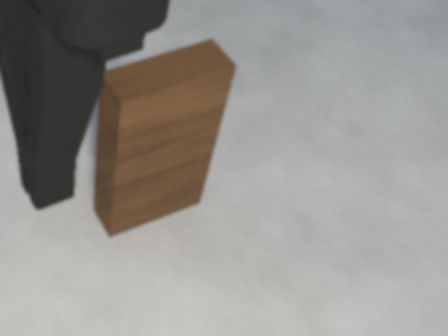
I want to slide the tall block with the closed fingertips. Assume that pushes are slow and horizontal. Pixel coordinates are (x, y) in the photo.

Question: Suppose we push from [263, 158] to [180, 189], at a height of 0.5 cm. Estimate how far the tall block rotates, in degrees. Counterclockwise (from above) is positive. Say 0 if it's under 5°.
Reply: 0
